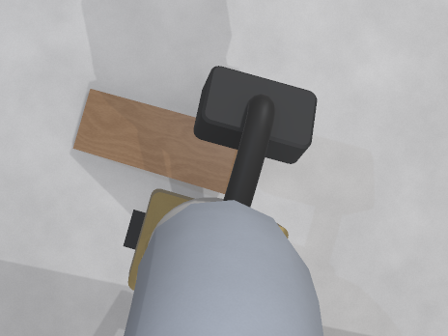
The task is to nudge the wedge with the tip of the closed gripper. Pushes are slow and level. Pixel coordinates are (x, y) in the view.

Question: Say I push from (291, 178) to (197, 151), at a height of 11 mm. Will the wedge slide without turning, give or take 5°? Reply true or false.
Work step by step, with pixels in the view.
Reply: In the view, it goes mostly left.
The center of mass is at (177, 145).
The push's line passes through the center of mass.
Pushing left, through the center of mass, slides it with almost no turn.
Answer: true
